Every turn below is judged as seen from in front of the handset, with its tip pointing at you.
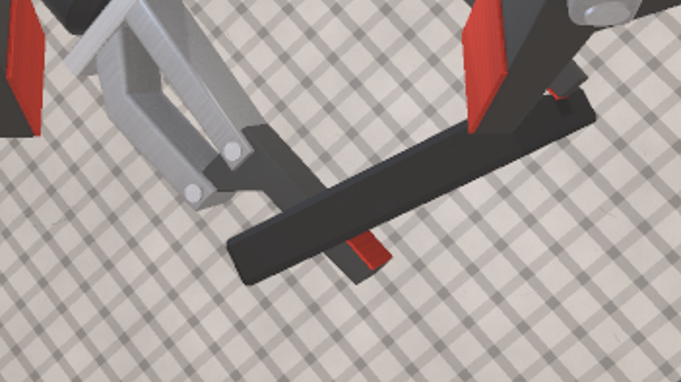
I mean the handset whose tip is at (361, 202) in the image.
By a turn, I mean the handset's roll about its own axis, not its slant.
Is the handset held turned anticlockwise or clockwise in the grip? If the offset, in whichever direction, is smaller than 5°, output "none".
Clockwise

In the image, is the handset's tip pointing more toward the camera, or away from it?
Toward
